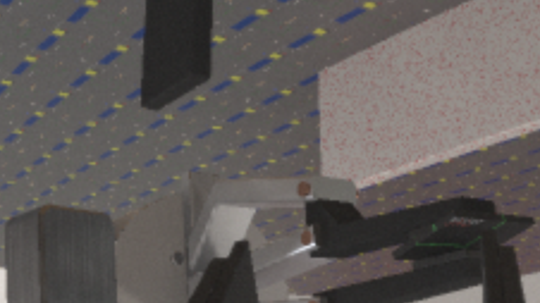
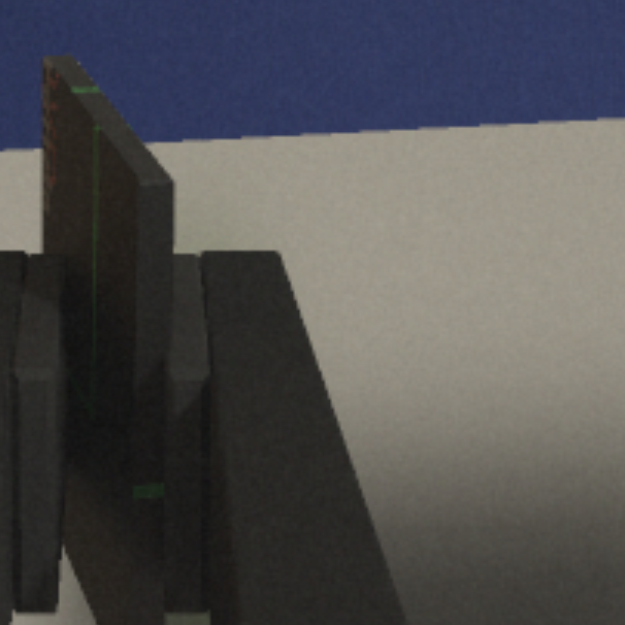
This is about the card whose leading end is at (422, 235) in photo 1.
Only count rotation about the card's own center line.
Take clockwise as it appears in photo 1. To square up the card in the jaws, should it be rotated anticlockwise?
no
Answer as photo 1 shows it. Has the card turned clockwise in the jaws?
no
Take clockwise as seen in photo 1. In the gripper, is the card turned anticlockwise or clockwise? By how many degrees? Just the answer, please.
15 degrees anticlockwise
